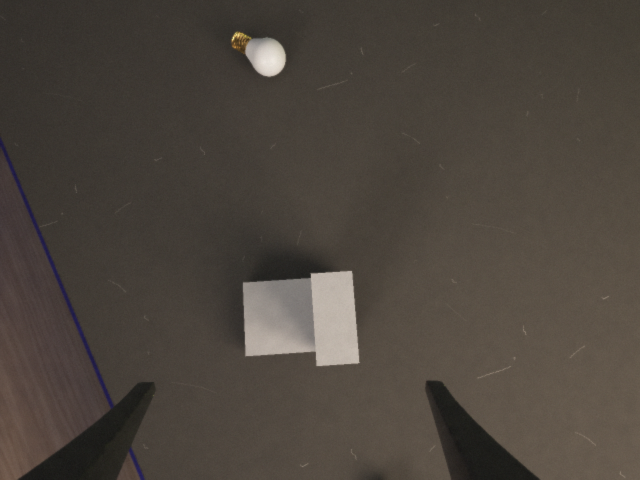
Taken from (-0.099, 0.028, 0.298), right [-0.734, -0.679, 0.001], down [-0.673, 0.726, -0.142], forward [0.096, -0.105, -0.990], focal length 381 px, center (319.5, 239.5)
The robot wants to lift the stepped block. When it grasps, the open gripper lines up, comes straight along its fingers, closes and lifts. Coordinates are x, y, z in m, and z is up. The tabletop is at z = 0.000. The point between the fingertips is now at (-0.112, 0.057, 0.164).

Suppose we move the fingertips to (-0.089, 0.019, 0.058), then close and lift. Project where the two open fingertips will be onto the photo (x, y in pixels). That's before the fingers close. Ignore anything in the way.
(245, 273) and (389, 273)

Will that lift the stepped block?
Yes.
